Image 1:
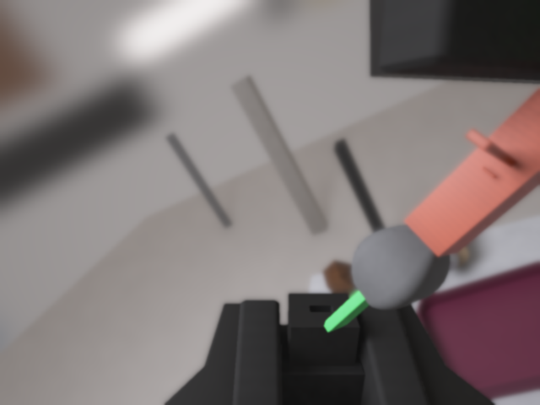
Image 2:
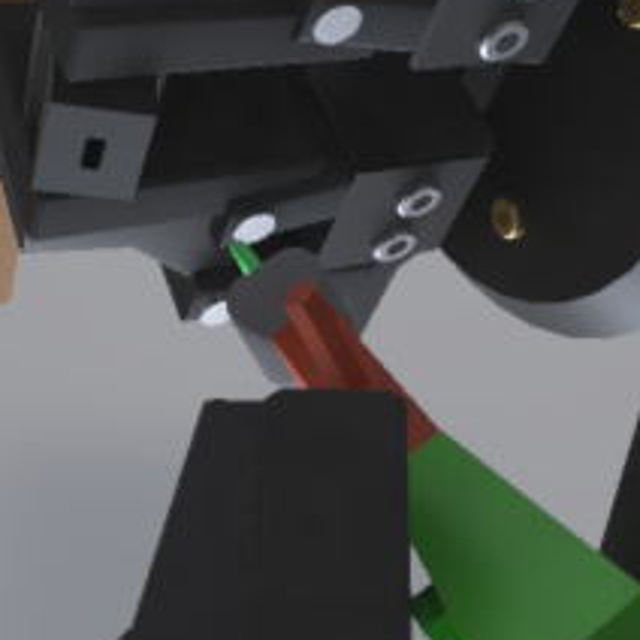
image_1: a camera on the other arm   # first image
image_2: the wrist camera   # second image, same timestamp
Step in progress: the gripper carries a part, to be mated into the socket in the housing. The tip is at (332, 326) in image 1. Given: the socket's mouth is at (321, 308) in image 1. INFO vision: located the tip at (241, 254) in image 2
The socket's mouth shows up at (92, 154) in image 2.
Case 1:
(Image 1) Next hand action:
Tilt the part's back end 32° left and 3° away from the camera, pivoting on its tip. Turn it 36° clockwise, as seen from its back end. Move the part 1.8 mm left and 13.1 mm away from the camera. Then push it straight in.
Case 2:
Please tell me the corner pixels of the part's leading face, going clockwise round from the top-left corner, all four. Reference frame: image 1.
(324, 325), (336, 321), (340, 327), (328, 332)
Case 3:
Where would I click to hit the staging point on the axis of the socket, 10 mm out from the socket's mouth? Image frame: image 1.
(324, 260)
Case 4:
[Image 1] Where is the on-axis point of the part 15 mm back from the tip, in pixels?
(416, 251)
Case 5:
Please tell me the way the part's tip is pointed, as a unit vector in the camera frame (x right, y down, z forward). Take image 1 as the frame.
[-0.51, 0.72, 0.47]
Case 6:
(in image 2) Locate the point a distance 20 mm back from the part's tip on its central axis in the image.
(328, 364)
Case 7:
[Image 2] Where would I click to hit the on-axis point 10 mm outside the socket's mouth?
(85, 247)
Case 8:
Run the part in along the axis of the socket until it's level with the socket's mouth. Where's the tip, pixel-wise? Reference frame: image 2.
(238, 179)
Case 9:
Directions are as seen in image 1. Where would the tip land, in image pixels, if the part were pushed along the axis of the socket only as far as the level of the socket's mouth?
(327, 373)
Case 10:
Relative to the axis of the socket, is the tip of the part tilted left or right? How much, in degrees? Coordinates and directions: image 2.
15° left
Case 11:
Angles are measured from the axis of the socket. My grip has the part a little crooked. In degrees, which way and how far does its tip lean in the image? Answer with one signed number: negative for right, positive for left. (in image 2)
15°
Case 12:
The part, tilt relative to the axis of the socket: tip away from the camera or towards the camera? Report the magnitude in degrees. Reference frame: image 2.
29° away
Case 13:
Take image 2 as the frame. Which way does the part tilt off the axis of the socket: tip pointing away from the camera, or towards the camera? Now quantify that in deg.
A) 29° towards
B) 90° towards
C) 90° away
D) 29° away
D
